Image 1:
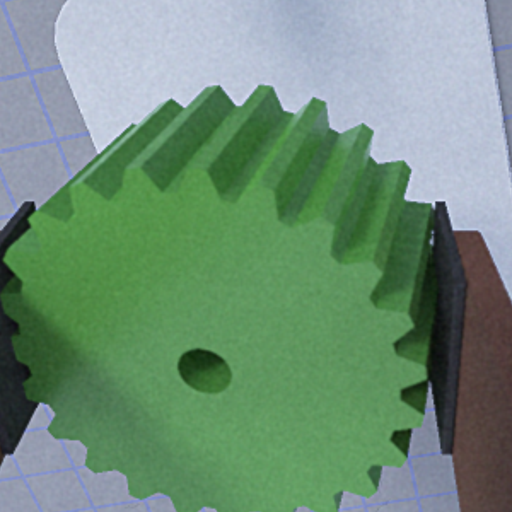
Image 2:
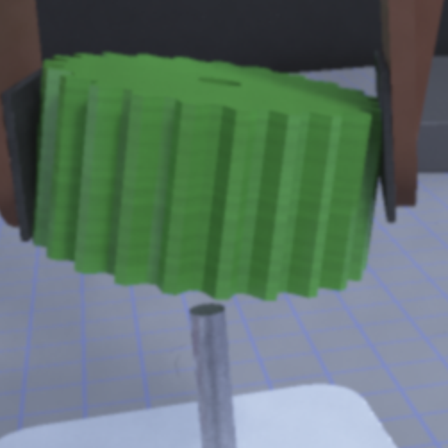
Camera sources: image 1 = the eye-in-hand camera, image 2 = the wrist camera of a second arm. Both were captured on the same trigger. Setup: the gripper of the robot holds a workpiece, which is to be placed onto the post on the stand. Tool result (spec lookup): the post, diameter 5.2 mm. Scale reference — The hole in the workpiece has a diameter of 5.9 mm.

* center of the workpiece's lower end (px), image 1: (263, 260)
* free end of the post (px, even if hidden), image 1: (274, 245)
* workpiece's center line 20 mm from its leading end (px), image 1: (213, 353)
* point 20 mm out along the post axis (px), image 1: (262, 322)
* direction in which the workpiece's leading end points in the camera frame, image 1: [0.19, -0.51, 0.84]
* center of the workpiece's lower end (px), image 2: (201, 246)
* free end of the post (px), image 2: (207, 309)
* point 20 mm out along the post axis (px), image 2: (195, 174)
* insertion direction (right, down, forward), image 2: [0.05, 0.96, 0.29]
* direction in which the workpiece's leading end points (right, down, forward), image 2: [-0.14, 0.96, 0.24]
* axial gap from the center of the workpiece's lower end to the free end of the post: 10 mm
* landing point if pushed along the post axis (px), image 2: (208, 317)
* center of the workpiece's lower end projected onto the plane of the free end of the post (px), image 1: (269, 224)
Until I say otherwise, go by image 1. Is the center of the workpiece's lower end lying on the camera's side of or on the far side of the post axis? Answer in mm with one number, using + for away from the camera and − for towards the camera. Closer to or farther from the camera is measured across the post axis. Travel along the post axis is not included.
-3
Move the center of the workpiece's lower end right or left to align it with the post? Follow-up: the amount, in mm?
right, 1 mm
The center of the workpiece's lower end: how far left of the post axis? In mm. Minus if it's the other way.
1
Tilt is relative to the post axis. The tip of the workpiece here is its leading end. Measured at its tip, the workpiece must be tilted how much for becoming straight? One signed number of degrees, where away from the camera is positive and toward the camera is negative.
+4°
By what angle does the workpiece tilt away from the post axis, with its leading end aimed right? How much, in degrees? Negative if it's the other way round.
10
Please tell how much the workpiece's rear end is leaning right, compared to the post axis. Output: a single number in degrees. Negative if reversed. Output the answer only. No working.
-10
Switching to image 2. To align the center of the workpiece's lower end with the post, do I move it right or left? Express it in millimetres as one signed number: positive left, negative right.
0
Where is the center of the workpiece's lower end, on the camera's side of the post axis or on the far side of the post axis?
camera's side
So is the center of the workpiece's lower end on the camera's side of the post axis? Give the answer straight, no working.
yes
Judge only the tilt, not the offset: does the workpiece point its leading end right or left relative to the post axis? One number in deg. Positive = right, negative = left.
-11
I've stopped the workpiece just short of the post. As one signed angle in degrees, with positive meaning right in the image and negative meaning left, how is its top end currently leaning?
11°
